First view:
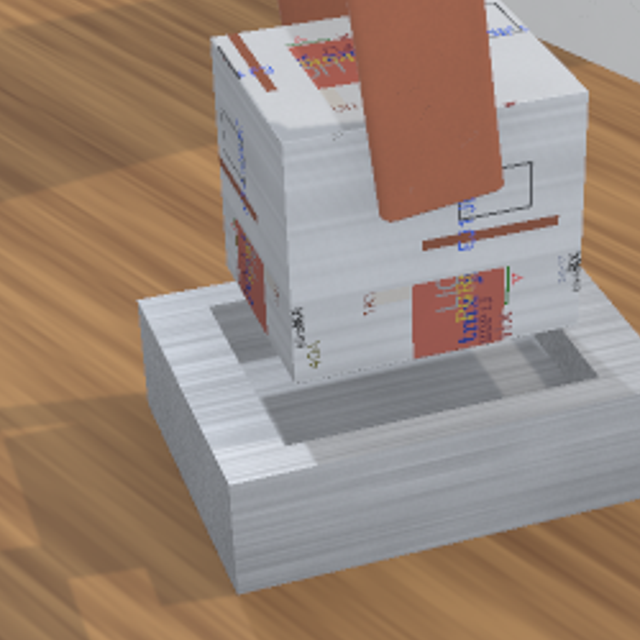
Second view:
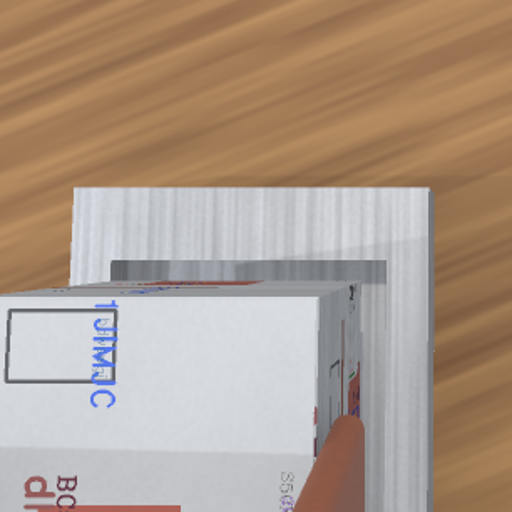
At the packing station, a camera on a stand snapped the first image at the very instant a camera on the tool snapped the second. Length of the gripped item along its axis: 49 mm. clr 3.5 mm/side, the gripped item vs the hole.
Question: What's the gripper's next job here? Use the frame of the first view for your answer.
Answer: It's lined up and straight, so push it straight in.
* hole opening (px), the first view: (399, 341)
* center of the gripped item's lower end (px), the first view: (398, 296)
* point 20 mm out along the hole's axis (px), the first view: (398, 252)
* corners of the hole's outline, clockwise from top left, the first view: (208, 306), (499, 249), (599, 377), (284, 446)
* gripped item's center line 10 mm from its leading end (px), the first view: (398, 250)
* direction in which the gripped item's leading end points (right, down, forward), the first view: [-0.01, 0.80, 0.60]
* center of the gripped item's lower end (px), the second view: (231, 445)
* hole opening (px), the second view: (244, 434)
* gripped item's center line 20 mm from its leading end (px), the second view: (199, 472)
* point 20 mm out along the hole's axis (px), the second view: (216, 457)
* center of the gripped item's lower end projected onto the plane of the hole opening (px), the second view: (244, 434)
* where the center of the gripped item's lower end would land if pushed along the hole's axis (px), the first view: (399, 341)
